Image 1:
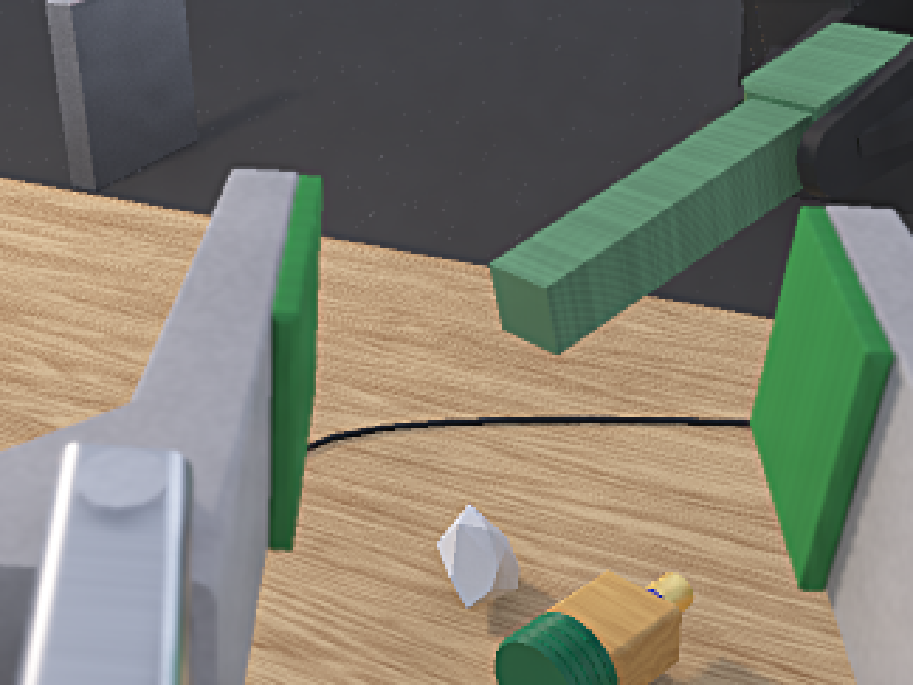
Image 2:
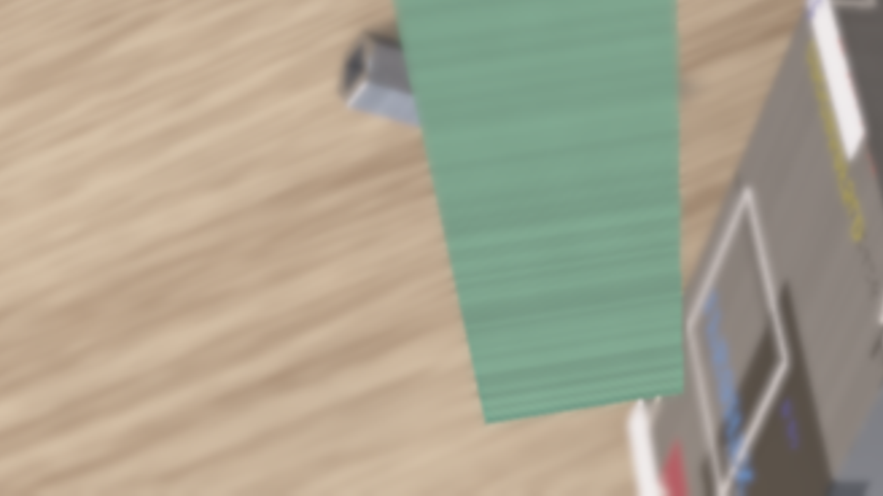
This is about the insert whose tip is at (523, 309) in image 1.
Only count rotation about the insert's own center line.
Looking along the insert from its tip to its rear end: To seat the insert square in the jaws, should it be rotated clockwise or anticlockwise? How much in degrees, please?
anticlockwise, 8.7°

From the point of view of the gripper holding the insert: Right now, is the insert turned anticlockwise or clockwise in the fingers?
anticlockwise

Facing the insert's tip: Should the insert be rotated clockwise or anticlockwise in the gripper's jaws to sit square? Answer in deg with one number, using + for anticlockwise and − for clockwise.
8.7

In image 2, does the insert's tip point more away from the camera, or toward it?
away

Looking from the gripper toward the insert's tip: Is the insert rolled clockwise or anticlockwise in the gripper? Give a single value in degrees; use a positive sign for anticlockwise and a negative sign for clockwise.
8.7
